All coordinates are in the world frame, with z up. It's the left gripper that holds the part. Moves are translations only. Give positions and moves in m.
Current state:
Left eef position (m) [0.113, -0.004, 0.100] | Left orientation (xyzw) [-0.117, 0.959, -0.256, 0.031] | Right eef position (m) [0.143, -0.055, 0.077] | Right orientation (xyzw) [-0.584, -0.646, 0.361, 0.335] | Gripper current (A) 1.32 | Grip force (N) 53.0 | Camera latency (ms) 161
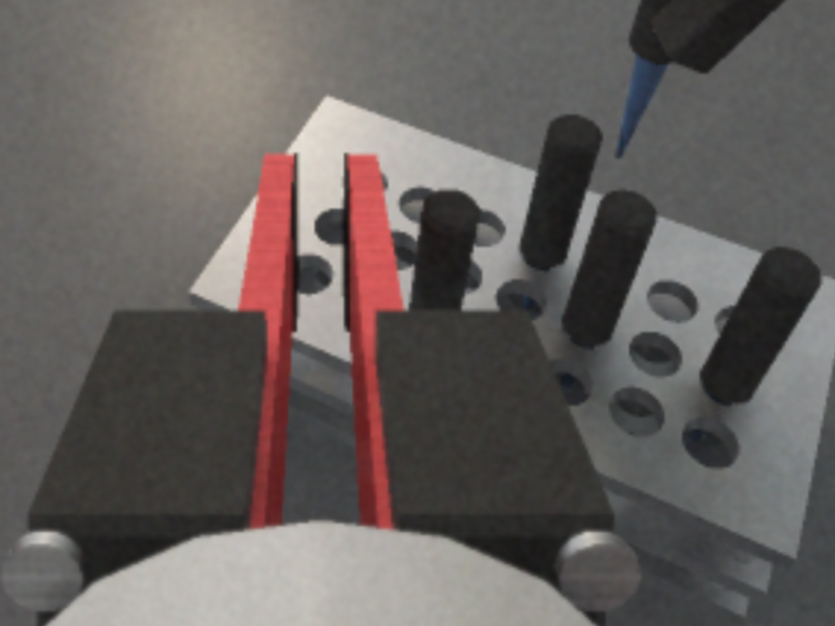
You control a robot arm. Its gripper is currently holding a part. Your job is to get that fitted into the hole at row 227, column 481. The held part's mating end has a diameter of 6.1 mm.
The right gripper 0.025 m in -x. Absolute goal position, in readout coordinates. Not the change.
[0.118, -0.055, 0.077]
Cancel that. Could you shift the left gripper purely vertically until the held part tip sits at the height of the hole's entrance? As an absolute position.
[0.113, -0.004, 0.076]
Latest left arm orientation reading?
[-0.117, 0.959, -0.256, 0.031]
